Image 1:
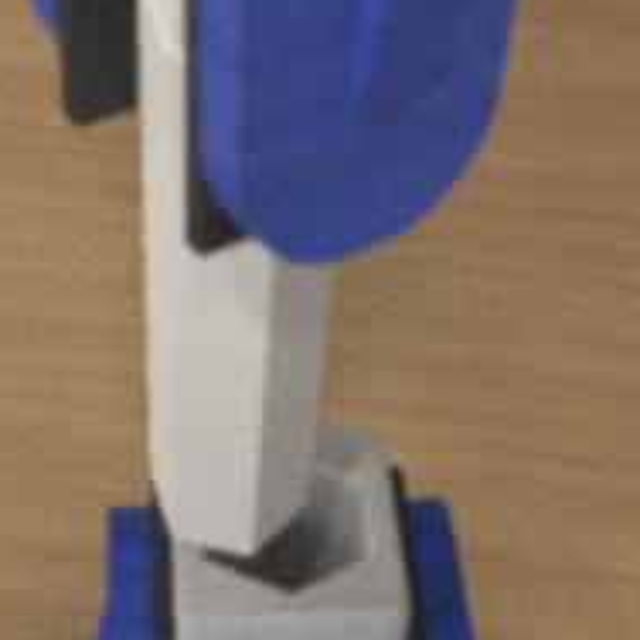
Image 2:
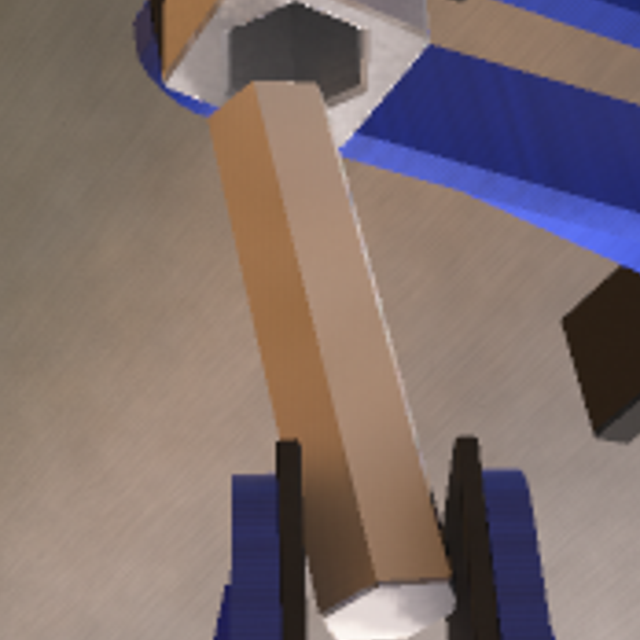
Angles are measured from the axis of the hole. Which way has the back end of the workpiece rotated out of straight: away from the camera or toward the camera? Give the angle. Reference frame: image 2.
Away from the camera, 5.8°
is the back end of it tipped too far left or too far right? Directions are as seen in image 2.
right
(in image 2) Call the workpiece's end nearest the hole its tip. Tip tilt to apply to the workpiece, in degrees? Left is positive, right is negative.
-9.8°
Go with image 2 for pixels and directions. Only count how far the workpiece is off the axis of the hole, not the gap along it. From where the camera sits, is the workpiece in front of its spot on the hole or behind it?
behind
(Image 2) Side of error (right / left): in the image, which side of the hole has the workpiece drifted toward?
Left
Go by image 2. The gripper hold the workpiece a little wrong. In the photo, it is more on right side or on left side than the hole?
Left side
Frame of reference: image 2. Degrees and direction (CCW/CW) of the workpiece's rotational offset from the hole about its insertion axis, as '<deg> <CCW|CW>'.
14.4 CCW
